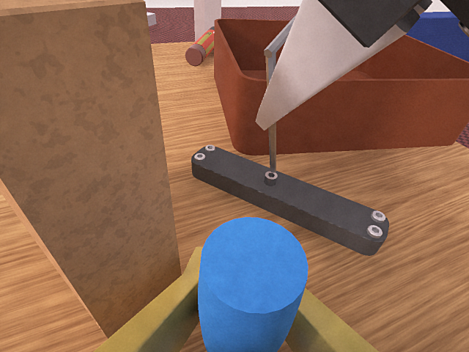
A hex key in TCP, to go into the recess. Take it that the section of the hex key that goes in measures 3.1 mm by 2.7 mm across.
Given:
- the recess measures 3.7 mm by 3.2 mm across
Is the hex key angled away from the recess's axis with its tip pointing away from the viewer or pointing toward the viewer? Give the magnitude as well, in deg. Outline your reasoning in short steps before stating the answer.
If it were straight, the hex key would be seen about 51° from end-on
It's seen about 33° from end-on
Its back end leans 51 - 33 = 18° toward the viewer, so its tip points away from the viewer
Answer: 18° away

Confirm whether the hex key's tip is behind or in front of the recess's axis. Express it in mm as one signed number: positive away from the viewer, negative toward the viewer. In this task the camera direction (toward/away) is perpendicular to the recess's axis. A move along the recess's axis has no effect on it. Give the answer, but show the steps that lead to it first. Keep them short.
Tip at (273, 170), recess at (271, 175)
Gap along the axis ≈ 3.3 mm
Pushed straight in, it lands at (272, 175)
Its miss has a component of 0.3 px toward the viewer
Scale that way ≈ 1.27 px/mm
Offset = 0.3 / 1.27 = 0.2 mm
Answer: -0.2

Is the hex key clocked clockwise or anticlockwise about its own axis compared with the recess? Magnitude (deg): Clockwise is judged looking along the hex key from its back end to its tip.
Can't tell exactly from this view: somewhere between 45° clockwise and 15° anticlockwise. A closer look or another angle would help.

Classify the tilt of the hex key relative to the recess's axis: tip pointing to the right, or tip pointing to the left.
right
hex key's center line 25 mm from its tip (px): (272, 137)
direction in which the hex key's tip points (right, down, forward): [0.13, 0.54, 0.84]
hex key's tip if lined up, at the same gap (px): (272, 170)
